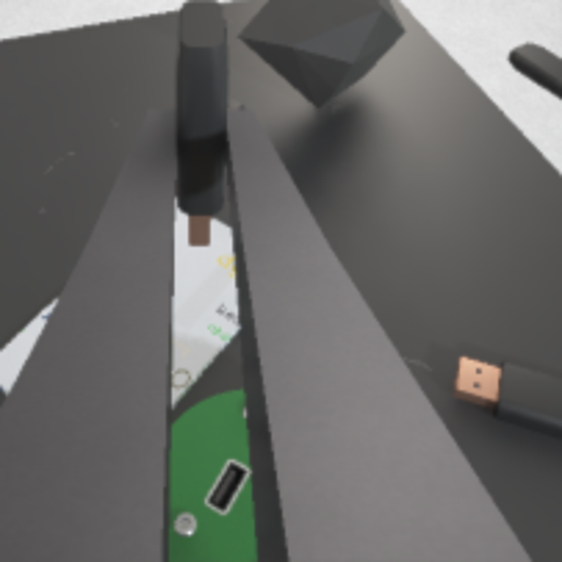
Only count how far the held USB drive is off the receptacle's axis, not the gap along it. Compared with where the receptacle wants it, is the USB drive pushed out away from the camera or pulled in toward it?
Pushed out
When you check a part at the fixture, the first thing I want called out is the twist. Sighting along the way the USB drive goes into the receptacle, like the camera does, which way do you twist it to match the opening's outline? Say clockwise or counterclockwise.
clockwise
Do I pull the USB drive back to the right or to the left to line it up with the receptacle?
right
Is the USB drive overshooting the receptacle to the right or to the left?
left
